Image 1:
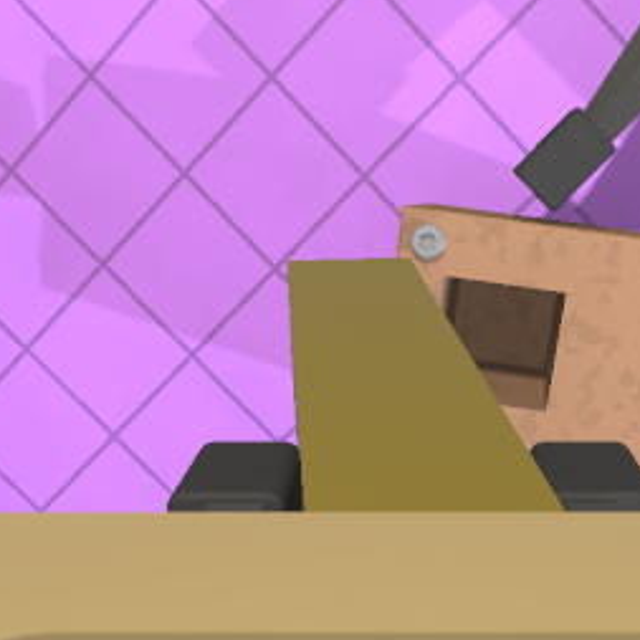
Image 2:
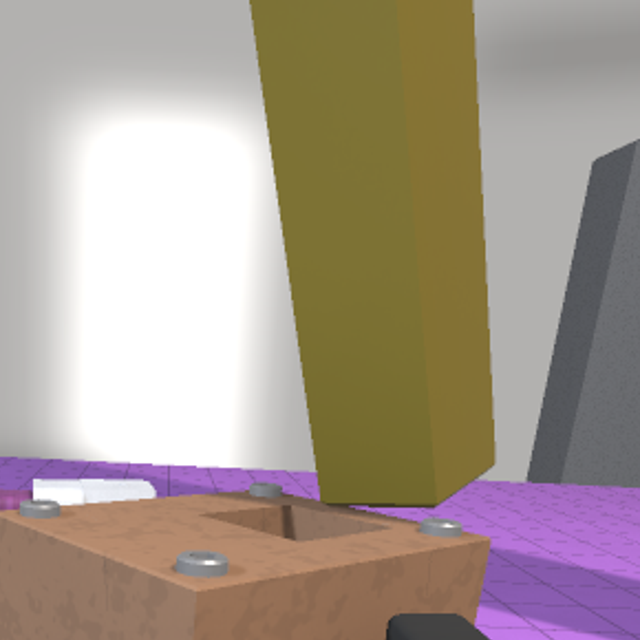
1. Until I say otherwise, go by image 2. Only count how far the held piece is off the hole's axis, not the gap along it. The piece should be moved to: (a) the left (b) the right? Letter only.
a
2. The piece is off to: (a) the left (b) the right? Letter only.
b
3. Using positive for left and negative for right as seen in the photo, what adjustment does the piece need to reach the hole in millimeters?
+18 mm
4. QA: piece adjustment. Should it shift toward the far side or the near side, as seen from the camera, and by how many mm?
Near side, 20 mm
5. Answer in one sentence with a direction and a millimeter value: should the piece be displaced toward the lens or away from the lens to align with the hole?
It should be displaced 20 mm toward the lens.
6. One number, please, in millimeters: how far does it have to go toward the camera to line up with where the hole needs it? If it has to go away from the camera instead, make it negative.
+20 mm
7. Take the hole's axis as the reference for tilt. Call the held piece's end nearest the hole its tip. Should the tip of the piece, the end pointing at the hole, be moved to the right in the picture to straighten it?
No
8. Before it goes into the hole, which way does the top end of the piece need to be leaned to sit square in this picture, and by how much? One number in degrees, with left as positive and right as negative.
-14°
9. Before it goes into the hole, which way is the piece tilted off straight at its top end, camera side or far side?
Camera side
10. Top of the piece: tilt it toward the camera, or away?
Away
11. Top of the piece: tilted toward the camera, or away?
Toward
